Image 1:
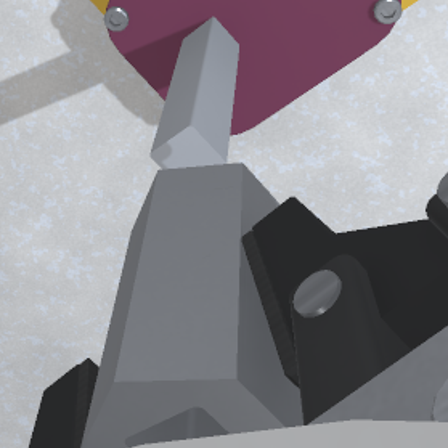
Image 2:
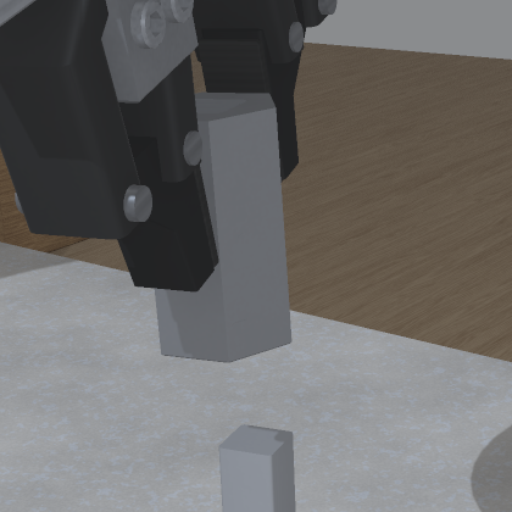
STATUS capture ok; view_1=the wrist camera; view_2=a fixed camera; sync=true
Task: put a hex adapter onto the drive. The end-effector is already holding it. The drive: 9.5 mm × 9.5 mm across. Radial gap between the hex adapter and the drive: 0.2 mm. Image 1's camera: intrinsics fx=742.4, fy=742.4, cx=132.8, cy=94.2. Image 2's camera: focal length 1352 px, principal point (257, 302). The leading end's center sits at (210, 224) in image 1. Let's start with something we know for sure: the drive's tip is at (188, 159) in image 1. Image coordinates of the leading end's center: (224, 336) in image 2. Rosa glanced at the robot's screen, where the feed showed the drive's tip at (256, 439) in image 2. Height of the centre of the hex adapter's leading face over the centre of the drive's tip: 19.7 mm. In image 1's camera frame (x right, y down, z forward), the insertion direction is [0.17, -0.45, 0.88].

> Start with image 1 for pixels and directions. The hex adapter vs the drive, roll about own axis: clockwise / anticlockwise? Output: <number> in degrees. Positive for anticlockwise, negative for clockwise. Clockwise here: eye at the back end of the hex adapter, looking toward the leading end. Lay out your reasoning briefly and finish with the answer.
Across its leading end, its midline runs from (157, 255) to (268, 190)
Matched to the drive, that would run from (158, 257) to (267, 188)
So it's rolled about 2° clockwise
So: -2
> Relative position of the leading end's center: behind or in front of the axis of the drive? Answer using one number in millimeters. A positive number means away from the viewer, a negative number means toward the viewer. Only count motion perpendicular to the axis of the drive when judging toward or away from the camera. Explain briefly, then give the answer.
Image 1: leading end at (210, 224), drive at (188, 159)
Image 2: leading end at (224, 336), drive at (256, 439)
Let g be the gap along the axis, d the offset away from image 1's camera, and s the offset to the right in image 1
s ≈ 5.0 mm
In image 1 it looks 8.2 mm out along the axis: 0.53 g + 0.85 d - 0.03 s = 8.2
In image 2 it looks 16.2 mm out along the axis: 0.9 g + 0.41 d - 0.12 s = 16.2
Solving: g = 19.8 mm, d = -2.5 mm
So: -2.5
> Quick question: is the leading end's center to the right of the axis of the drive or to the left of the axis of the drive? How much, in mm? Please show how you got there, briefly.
Leading end at (210, 224), drive at (188, 159)
Gap along the axis ≈ 19.7 mm
Pushed straight on, it lands at (220, 152)
Its miss has a component of 30.5 px to the right
Scale that way ≈ 6.09 px/mm
Offset = 30.5 / 6.09 = 5.0 mm
So: Right, 5.0 mm
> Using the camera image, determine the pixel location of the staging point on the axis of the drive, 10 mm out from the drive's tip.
(181, 193)
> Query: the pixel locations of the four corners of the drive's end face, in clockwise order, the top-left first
(148, 154), (191, 124), (228, 164), (185, 193)
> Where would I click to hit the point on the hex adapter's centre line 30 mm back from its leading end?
(195, 399)
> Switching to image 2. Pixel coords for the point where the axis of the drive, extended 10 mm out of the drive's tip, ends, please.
(253, 383)
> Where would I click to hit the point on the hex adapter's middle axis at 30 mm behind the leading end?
(208, 148)
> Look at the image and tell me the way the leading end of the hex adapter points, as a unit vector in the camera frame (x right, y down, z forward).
[0.07, 0.94, 0.33]
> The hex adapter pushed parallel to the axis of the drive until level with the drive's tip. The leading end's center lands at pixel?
(230, 450)
